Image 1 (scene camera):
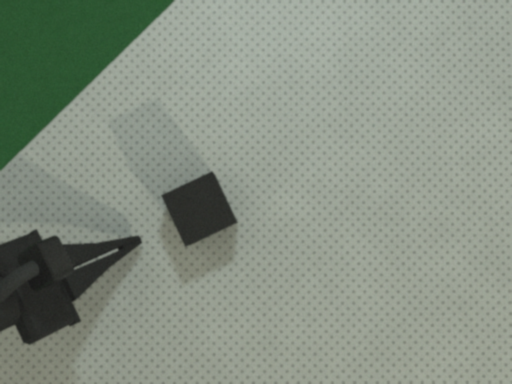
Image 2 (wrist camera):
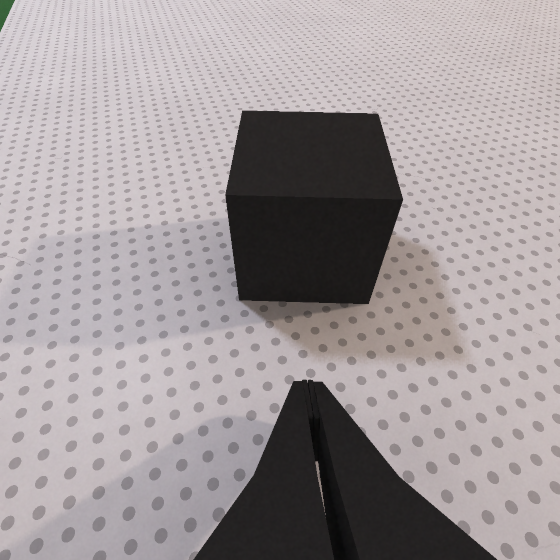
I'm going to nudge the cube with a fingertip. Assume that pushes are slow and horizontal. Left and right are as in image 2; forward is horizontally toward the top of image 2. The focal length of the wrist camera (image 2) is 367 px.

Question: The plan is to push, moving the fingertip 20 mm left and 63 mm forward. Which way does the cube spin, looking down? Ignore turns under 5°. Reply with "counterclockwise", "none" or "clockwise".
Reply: clockwise
